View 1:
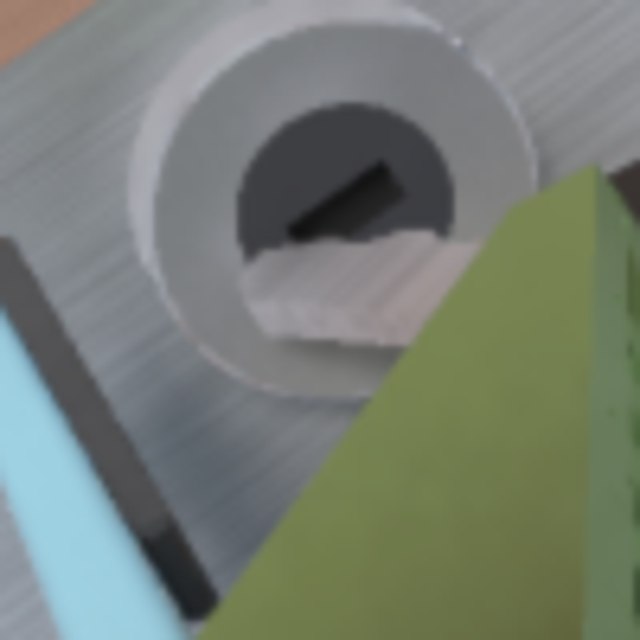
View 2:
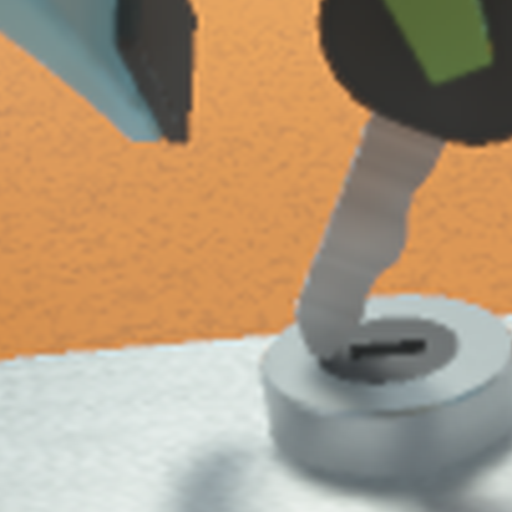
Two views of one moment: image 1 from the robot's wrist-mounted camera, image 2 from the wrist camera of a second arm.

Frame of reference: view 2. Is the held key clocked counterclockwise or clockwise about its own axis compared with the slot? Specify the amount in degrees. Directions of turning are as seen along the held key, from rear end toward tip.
2° clockwise

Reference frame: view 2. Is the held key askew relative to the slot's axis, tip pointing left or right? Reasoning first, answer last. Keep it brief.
Tip at [319, 350]
20 mm back along its center line: [402, 143]
If it were straight, that would be at [287, 123]
The difference has a component of 112.0 px right
At about 12.78 px/mm, that's 112.0 / 12.78 = 8.8 mm
Its rear end leans asin(8.8 / 20) = 26° that way, so its tip points left
Final answer: left
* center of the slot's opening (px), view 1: [346, 211]
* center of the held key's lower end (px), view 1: [262, 278]
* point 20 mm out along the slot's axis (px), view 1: [431, 320]
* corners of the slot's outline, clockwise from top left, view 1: [283, 227], [382, 158], [407, 195], [310, 264]
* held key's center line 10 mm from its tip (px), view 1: [367, 284]
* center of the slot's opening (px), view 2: [388, 349]
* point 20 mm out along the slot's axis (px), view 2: [362, 124]
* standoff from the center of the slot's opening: 0.6 mm
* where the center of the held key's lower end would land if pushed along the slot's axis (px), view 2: [320, 356]
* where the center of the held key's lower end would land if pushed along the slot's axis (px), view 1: [260, 275]
